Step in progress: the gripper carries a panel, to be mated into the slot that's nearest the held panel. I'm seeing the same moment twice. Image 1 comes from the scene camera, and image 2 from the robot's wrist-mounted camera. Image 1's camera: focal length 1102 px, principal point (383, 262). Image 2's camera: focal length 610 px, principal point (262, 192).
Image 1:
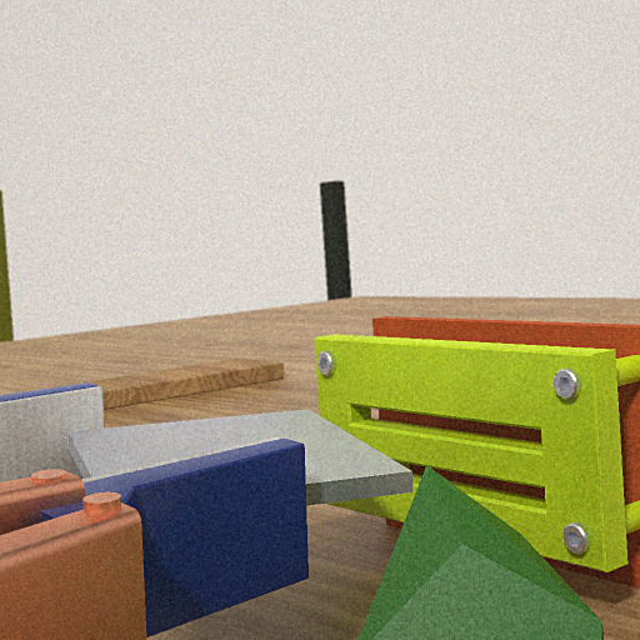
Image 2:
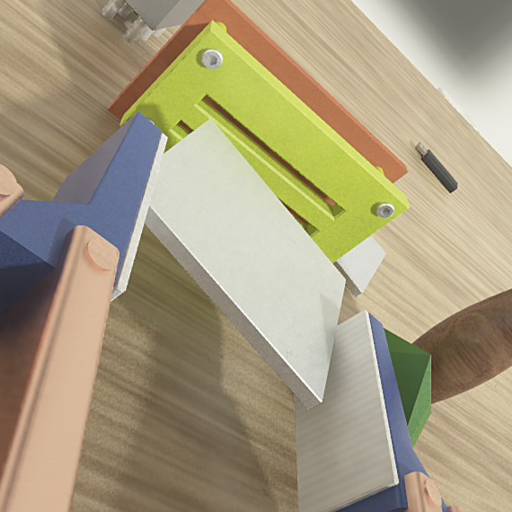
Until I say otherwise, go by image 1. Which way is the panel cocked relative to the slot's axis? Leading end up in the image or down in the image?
Down

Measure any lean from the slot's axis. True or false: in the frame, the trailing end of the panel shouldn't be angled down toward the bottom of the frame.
False

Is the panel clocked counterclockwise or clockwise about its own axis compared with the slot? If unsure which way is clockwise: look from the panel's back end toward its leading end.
Clockwise

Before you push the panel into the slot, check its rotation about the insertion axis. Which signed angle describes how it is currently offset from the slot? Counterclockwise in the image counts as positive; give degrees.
-4°

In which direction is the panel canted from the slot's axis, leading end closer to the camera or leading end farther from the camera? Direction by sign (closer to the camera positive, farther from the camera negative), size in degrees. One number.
+18

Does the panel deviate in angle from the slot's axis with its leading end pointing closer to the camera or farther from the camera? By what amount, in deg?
Closer, 18°
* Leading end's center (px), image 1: (355, 445)
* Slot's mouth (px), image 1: (435, 426)
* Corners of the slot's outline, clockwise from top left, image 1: (348, 405), (538, 430), (540, 451), (349, 423)
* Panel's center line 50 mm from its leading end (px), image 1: (88, 474)
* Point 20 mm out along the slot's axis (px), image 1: (360, 444)
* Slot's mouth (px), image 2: (274, 161)
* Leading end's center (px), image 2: (274, 204)
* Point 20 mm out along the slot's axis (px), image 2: (274, 201)
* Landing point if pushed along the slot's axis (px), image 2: (274, 161)
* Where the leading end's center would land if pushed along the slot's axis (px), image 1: (435, 426)
